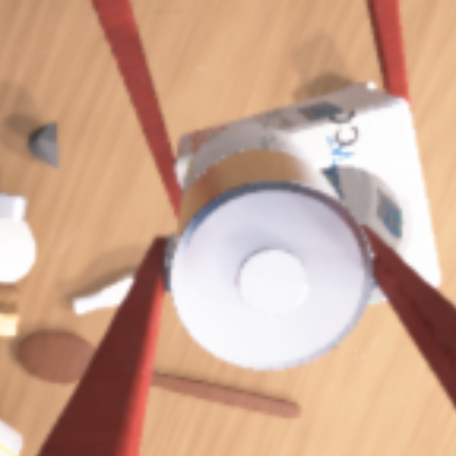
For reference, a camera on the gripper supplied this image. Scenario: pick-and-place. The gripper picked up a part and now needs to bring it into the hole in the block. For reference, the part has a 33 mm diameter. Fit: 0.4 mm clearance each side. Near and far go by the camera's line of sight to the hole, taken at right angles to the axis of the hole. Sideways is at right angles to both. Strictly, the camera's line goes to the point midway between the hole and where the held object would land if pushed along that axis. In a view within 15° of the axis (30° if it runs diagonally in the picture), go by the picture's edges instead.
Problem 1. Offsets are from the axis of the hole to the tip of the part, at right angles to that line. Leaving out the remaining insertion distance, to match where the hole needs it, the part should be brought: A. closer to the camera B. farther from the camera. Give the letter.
B
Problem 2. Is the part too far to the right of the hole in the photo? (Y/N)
N
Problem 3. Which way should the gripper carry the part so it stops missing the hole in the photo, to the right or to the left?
It should carry it to the right.
